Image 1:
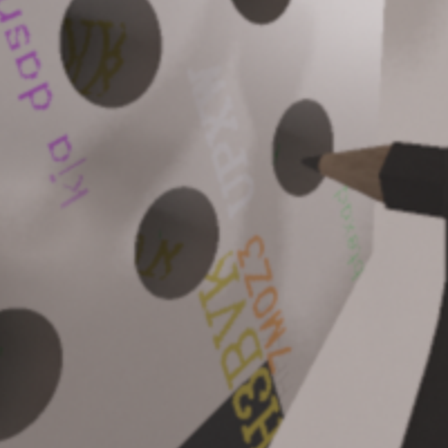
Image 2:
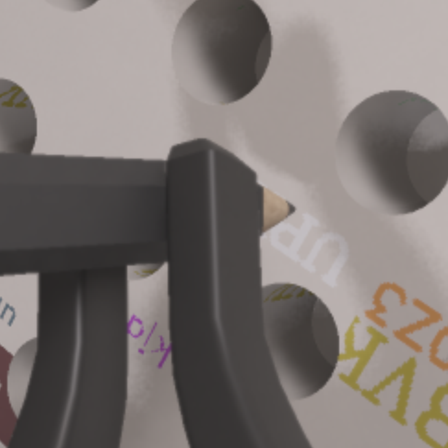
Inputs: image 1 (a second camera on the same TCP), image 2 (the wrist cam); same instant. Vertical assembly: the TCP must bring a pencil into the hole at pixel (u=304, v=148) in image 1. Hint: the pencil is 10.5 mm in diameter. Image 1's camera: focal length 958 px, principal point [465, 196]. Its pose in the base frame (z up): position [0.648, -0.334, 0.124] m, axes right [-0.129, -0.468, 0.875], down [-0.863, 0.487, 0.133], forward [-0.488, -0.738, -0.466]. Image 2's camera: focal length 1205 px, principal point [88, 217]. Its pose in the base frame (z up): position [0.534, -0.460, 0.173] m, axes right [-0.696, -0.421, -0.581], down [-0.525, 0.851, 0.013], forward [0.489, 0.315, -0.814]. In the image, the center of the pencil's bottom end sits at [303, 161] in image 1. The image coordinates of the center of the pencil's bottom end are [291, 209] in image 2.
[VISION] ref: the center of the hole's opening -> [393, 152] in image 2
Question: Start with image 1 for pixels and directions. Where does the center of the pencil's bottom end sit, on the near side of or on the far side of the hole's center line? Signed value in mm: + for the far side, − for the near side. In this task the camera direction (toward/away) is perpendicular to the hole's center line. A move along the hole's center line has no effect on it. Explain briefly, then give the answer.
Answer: Image 1: leading end at [303, 161], hole at [304, 148]
Image 2: leading end at [291, 209], hole at [393, 152]
Let g be the gap along the axis, d the offset away from image 1's camera, and s the offset downward in image 1
s ≈ 2.0 mm
In image 1 it looks 0.1 mm out along the axis: 0.79 g + 0.61 d - 0.01 s = 0.1
In image 2 it looks 11.3 mm out along the axis: 0.37 g - 0.79 d - 0.5 s = 11.3
Solving: g = 8.9 mm, d = -11.4 mm
Final answer: -11.4
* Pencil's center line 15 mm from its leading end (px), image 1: [392, 174]
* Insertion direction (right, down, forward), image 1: [-0.87, -0.13, 0.47]
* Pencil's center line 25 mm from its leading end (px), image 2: [185, 211]
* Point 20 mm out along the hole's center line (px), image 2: [324, 147]
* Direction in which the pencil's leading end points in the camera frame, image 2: [0.58, -0.01, 0.81]
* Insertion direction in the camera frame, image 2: [0.58, -0.01, 0.81]
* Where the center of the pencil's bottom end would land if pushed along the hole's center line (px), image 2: [322, 208]
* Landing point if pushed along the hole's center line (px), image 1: [254, 154]
